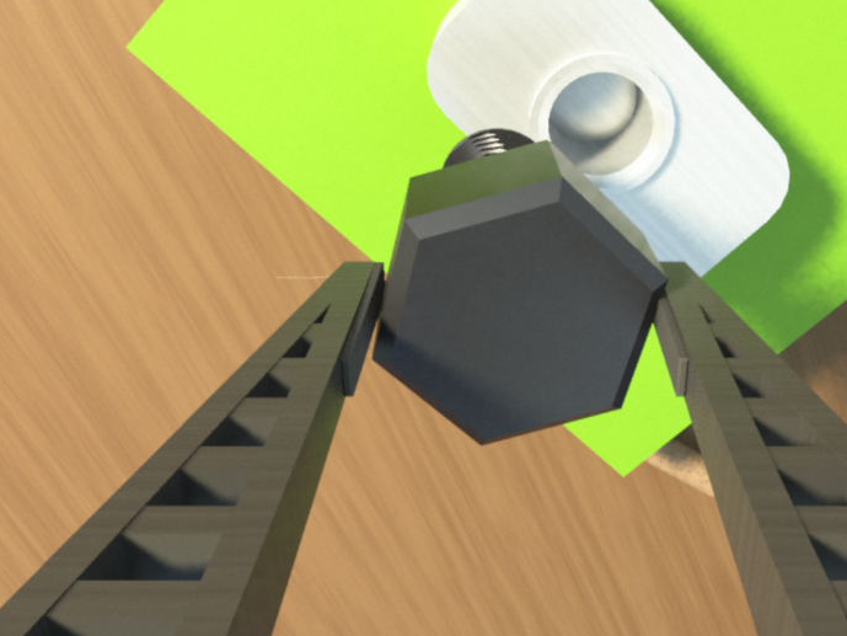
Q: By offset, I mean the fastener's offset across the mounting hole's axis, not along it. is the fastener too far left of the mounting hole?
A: yes
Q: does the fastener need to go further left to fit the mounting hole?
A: no
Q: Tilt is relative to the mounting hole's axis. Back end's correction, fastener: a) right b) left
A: b
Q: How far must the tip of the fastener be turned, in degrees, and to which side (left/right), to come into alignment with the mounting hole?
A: 3 degrees, right
